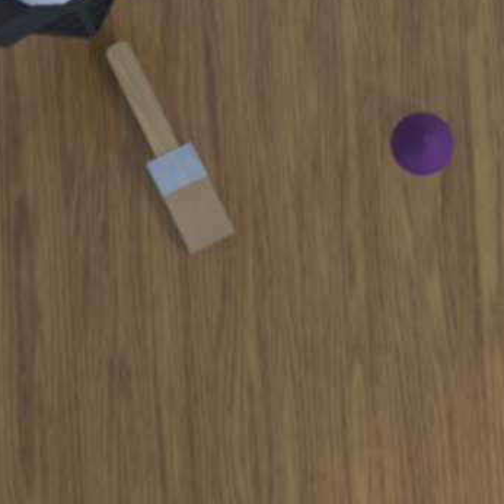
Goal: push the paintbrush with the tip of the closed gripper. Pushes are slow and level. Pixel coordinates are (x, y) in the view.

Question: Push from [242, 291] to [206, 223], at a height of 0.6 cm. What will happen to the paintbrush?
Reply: It slides along with almost no turn.
